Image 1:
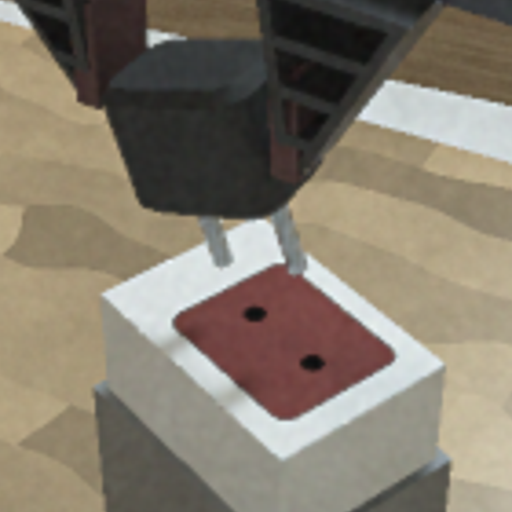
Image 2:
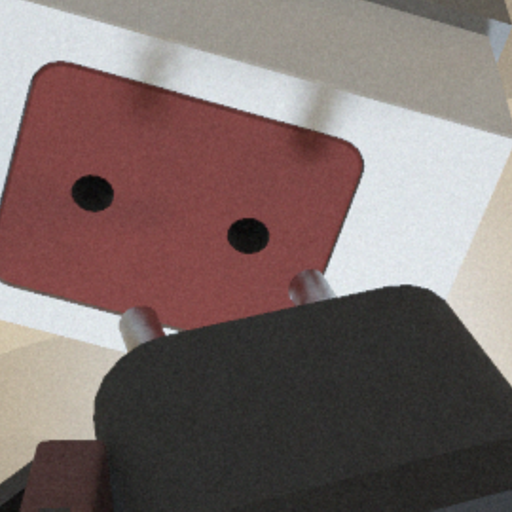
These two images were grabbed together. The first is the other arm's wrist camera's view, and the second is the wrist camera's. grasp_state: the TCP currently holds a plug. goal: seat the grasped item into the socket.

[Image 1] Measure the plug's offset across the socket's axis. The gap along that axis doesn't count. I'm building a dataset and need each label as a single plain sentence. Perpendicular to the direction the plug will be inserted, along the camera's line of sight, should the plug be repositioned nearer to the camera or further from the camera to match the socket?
It should be repositioned nearer to the camera.

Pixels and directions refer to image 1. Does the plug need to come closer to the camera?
Yes.

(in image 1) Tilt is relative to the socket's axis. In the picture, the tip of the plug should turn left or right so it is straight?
left

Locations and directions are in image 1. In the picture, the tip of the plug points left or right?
right

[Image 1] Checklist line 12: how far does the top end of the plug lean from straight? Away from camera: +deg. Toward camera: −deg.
10°

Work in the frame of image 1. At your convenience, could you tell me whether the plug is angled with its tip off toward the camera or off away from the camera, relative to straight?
Toward

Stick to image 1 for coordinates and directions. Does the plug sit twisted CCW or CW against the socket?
It sits twisted 19° CCW.

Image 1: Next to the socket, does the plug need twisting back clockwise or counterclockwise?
clockwise

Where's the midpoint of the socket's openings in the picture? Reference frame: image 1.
[283, 338]

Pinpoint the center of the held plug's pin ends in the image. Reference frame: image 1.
[261, 267]

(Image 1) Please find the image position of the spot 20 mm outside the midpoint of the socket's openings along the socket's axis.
[283, 264]

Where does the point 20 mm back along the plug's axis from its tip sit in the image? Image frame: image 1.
[232, 183]

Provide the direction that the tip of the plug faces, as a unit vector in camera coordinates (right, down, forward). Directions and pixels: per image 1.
[0.29, 0.84, 0.46]

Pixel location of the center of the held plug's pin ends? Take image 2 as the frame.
[222, 302]

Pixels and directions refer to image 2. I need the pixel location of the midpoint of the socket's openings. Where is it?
[170, 214]

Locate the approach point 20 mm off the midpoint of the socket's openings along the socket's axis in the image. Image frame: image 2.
[153, 315]

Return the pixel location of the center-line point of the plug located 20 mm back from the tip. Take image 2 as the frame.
[279, 414]

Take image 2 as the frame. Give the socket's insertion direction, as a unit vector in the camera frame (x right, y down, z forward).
[0.04, -0.42, 0.90]

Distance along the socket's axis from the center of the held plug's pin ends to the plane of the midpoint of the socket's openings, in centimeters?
1.44 cm

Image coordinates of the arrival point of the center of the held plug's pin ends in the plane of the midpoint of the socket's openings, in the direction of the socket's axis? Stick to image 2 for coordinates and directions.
[229, 230]

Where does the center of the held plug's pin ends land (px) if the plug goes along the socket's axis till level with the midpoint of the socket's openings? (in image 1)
[261, 319]

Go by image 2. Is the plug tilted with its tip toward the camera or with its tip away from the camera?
It's tilted 4° with its tip away from the camera.

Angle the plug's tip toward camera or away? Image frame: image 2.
toward
